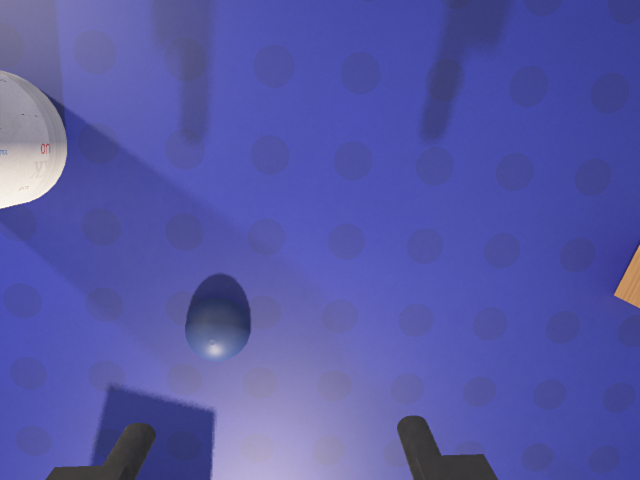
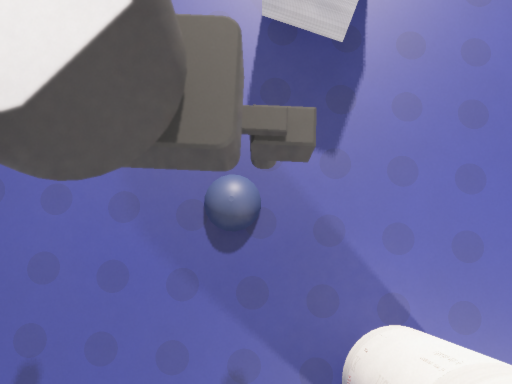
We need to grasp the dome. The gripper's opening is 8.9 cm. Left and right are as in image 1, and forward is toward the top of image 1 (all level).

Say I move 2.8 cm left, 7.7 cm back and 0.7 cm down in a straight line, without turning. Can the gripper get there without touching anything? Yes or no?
Yes
